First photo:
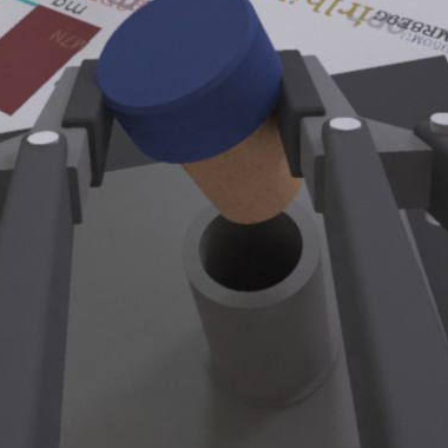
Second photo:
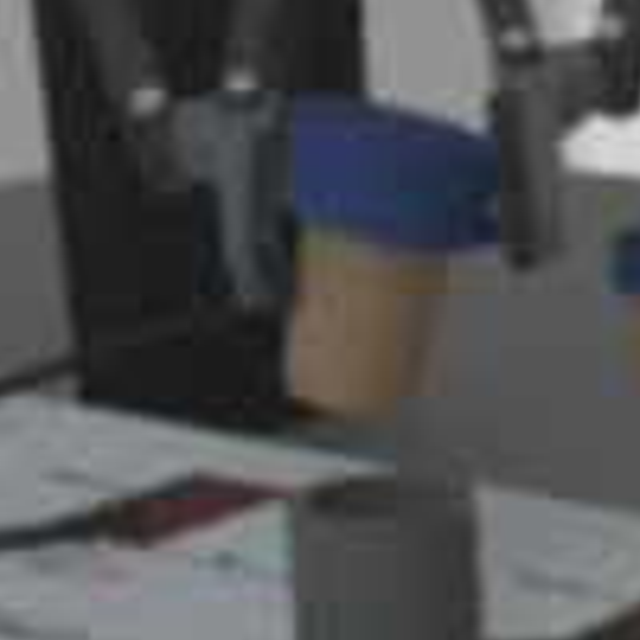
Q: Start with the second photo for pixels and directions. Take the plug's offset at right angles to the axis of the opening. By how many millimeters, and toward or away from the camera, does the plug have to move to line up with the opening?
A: 2.6 mm away from the camera.
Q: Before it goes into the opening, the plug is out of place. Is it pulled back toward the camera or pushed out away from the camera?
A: Pulled back
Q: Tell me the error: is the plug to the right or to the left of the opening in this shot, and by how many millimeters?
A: To the left, 4.1 millimeters
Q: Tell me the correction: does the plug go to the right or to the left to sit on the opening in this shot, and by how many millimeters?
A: To the right, 4.1 millimeters
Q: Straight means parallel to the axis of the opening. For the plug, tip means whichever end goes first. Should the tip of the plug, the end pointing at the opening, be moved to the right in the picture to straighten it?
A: Yes
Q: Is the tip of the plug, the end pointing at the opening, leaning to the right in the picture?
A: No
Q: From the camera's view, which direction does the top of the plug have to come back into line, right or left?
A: Left
